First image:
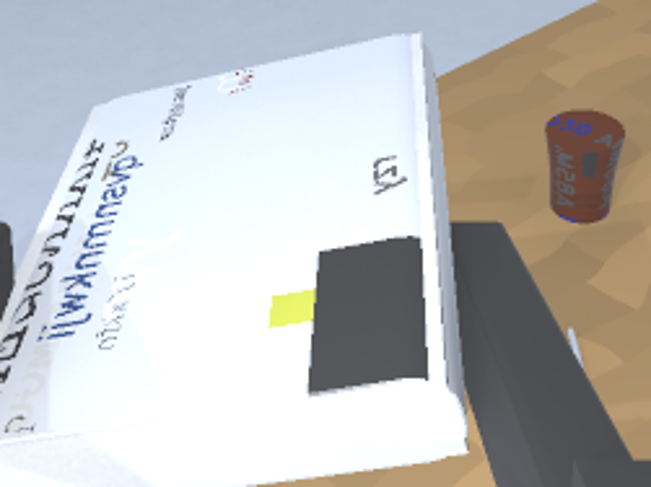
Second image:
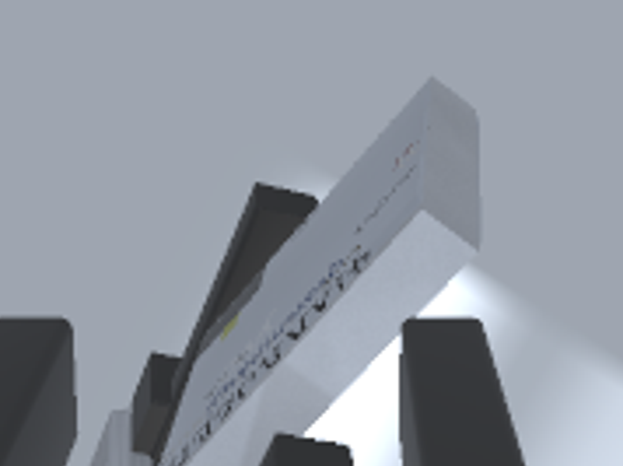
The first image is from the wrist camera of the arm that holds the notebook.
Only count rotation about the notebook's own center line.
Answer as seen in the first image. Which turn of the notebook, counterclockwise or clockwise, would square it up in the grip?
clockwise
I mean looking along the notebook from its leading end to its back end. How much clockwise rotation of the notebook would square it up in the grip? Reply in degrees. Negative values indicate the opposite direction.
-17
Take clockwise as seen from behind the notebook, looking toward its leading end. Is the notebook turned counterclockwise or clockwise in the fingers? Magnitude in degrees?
17° counterclockwise
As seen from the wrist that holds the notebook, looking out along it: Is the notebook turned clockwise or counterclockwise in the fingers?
counterclockwise
